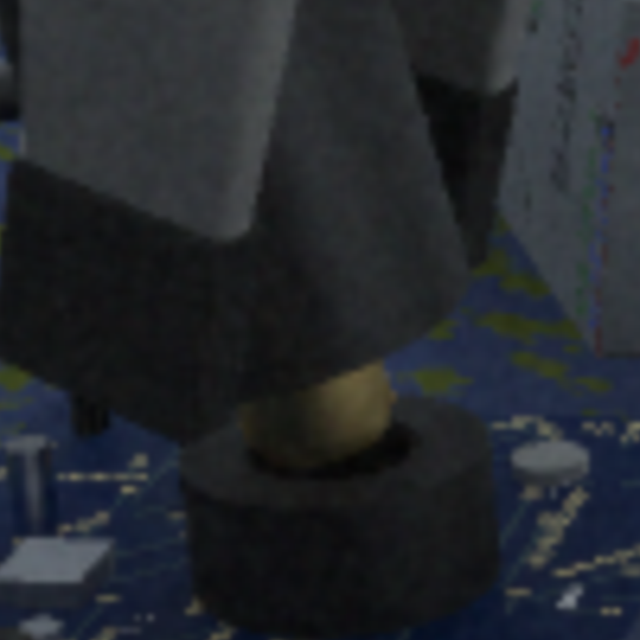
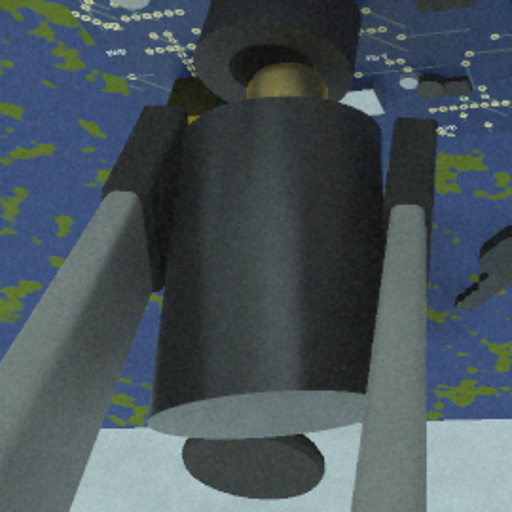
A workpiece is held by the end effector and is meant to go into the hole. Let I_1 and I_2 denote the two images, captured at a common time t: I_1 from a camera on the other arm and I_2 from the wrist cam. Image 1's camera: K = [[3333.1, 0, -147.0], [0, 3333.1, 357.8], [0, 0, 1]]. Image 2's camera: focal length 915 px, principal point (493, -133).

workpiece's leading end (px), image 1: (325, 438)
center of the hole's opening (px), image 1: (332, 447)
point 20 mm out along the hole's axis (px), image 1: (309, 220)
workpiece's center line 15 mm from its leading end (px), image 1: (274, 273)
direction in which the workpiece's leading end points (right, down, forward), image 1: [0.32, 0.89, 0.31]
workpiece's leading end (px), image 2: (287, 78)
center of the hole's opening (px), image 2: (273, 71)
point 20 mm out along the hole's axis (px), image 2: (247, 183)
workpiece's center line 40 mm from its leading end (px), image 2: (273, 350)
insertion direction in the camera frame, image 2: [0.02, -0.67, 0.74]
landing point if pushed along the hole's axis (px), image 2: (290, 67)
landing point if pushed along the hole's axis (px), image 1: (327, 461)
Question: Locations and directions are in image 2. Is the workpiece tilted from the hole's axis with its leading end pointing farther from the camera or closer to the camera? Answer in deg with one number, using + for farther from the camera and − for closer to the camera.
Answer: -6
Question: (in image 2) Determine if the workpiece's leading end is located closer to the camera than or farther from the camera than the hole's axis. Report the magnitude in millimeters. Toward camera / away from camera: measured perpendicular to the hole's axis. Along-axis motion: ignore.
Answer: closer, 1.9 mm
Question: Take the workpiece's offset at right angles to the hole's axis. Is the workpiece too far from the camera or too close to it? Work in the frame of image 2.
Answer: Too close to the camera, by 1.9 mm.
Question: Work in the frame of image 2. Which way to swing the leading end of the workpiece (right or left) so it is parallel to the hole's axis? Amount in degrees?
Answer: right, 9°
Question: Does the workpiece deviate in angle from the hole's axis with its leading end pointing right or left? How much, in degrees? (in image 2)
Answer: left, 9°
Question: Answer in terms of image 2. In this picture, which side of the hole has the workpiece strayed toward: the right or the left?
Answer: It has strayed toward the right.
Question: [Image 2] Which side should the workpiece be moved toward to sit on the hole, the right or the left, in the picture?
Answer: left
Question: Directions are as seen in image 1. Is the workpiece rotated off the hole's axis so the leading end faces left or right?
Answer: right
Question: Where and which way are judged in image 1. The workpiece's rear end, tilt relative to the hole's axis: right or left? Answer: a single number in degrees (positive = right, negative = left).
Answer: -10
